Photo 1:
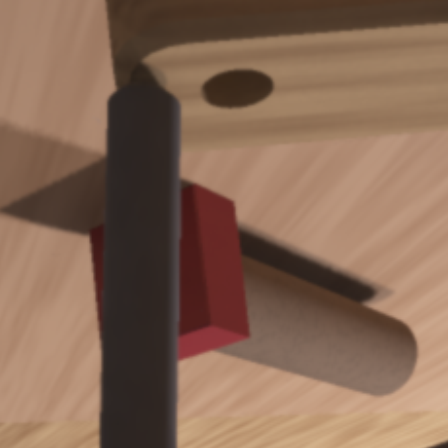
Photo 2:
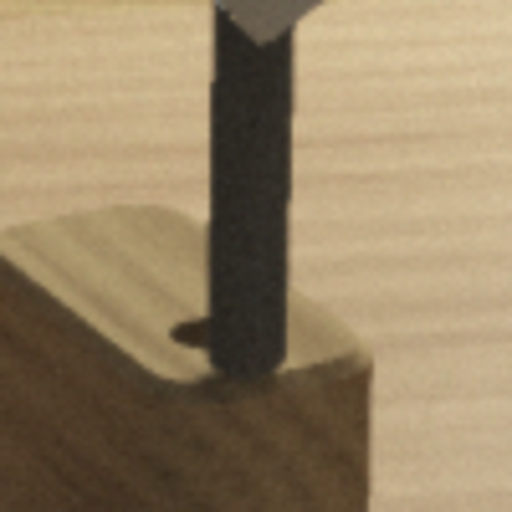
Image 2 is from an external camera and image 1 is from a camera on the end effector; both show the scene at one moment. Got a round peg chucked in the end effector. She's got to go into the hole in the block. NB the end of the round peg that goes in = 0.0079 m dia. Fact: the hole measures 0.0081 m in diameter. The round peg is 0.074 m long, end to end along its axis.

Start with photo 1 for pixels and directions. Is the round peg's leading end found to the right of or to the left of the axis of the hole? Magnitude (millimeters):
left, 10 mm
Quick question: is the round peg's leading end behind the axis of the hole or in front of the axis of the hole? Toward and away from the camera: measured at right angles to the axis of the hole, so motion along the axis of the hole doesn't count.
in front
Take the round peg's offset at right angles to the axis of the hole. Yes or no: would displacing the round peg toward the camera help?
No
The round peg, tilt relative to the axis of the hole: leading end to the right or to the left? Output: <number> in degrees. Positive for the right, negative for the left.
6
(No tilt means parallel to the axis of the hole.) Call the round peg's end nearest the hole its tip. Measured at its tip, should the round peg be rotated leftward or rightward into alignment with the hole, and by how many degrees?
Leftward, 6°
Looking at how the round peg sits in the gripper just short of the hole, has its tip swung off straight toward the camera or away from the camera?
Its tip has swung 3° away from the camera.
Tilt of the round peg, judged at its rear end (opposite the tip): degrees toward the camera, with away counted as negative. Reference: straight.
3°
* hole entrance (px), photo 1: x=237, y=89
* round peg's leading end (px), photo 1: x=144, y=95
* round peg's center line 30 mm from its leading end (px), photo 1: x=139, y=364
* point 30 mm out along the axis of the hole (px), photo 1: x=268, y=356
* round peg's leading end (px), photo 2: x=245, y=367
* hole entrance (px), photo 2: x=209, y=333
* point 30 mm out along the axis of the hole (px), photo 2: x=210, y=52
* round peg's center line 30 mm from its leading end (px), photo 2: x=252, y=95
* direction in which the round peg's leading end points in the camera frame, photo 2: [-0.05, 0.87, 0.48]
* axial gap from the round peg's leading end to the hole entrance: 0 mm
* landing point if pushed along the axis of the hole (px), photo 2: x=245, y=371
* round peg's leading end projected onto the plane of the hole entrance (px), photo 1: x=144, y=91
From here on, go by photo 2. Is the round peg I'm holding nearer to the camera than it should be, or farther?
It's nearer than it should be.
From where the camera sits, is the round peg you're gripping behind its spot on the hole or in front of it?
In front
